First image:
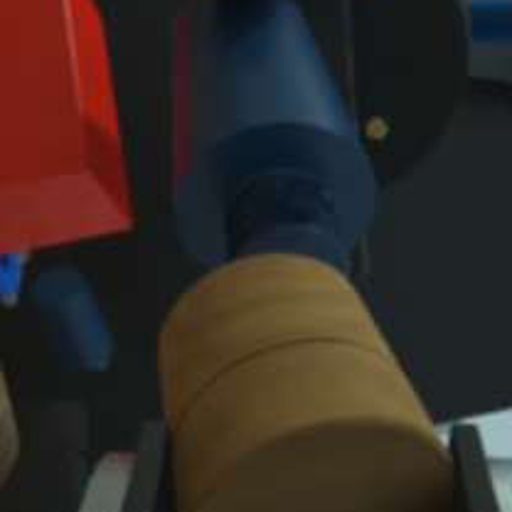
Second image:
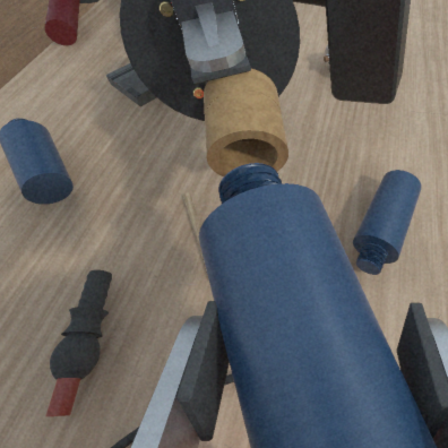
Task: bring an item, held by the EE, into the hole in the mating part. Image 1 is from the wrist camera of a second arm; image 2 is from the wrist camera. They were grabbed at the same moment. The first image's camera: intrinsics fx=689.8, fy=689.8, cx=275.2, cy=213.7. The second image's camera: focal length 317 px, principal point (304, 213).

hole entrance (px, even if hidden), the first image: (264, 344)
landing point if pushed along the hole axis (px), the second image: (244, 144)
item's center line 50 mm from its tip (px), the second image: (324, 397)
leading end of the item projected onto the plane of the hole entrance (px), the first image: (318, 334)

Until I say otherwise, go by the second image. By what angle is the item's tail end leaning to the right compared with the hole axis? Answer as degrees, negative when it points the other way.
10

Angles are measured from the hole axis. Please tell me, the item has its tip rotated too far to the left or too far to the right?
Too far to the left.
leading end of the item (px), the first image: (291, 274)
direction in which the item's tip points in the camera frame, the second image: [-0.35, -0.79, 0.50]
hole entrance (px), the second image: (248, 158)
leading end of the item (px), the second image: (248, 183)

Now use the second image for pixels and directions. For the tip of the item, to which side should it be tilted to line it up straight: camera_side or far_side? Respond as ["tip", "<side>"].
["tip", "camera_side"]

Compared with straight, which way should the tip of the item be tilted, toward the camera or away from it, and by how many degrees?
Toward the camera, 7°
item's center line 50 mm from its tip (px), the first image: (249, 84)

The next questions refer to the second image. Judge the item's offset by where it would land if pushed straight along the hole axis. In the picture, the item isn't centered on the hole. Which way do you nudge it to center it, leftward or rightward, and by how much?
Rightward, 0.9 mm
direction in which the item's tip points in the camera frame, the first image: [0.13, 0.63, -0.76]

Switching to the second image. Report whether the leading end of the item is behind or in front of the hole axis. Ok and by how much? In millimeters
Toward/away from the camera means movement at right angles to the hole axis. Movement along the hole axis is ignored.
in front, 6.2 mm

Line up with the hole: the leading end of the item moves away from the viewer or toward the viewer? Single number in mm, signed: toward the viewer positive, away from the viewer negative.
-6.2
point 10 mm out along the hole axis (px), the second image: (252, 187)
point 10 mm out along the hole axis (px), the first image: (247, 293)
